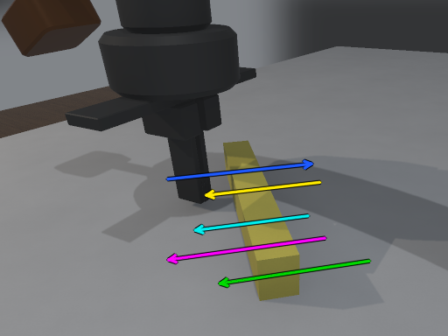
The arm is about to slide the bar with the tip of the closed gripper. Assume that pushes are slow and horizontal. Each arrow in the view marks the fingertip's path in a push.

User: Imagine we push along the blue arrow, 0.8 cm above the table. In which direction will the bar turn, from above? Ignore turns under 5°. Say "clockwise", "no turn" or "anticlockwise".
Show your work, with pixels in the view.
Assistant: The push goes from (167, 179) to (311, 163).
In the view, it goes mostly right.
The center of mass is at (252, 201). Projected to the push's height, it's at (252, 207).
The push's line passes above the center of mass.
Pushing right, above the center of mass, turns it clockwise.
Answer: clockwise
